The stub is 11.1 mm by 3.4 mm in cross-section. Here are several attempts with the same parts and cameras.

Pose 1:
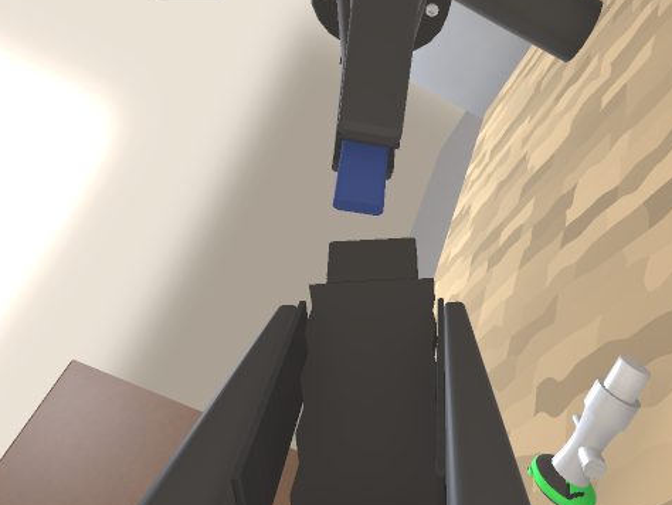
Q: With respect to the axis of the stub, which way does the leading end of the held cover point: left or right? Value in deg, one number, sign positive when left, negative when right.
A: 3.5
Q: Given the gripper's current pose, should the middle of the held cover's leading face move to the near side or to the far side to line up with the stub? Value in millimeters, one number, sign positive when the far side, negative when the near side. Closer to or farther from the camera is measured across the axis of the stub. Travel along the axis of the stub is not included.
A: -0.5
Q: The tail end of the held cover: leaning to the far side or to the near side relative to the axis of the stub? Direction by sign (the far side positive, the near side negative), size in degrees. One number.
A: 7.2
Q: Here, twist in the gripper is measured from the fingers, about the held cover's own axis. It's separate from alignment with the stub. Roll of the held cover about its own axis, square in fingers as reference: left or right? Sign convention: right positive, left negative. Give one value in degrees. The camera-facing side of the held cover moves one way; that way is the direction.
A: 0.2
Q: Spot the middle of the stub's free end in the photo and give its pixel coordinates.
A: (358, 207)
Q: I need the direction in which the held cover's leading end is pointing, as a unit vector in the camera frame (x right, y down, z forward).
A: [-0.05, -0.79, 0.61]
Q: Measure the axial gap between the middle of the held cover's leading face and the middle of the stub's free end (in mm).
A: 11.2

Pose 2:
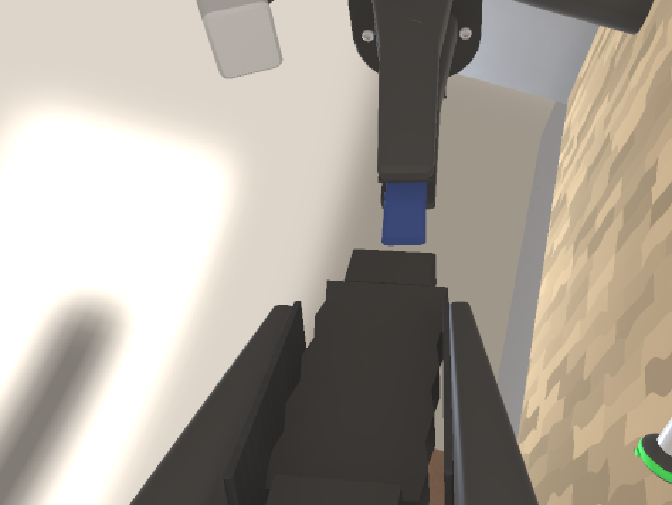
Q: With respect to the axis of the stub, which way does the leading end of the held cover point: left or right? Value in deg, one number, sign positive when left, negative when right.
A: -6.3
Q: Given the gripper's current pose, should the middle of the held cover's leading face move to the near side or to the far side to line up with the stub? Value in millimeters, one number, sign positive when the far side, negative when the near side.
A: 13.7
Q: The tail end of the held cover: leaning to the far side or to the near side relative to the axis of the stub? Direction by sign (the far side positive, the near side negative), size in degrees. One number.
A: -7.8
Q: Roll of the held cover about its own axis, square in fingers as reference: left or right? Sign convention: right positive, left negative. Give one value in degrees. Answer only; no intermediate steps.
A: 0.4
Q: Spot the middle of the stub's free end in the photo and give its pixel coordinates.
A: (403, 241)
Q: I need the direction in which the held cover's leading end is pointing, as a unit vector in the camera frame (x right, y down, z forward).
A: [0.09, -0.59, 0.80]
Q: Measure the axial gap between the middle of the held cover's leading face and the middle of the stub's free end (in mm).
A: 18.4
